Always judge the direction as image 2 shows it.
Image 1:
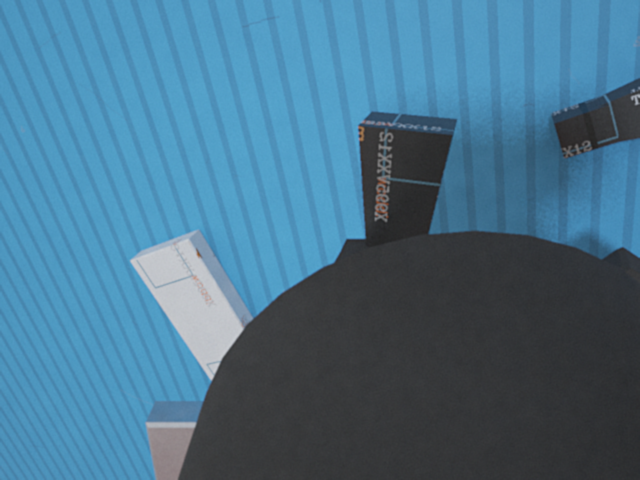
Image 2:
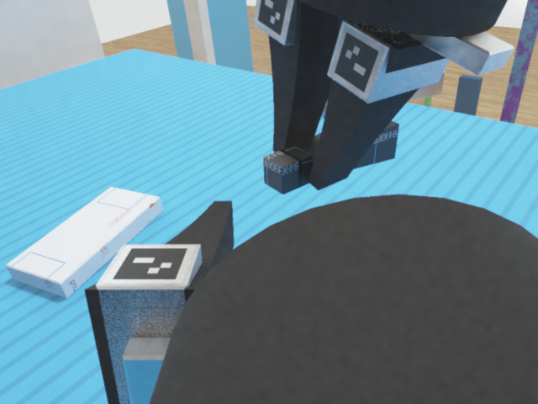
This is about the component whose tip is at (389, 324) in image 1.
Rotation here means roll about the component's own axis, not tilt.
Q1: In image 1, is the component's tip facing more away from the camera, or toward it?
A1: away

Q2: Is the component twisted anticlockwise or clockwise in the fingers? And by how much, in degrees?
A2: 16 deg anticlockwise
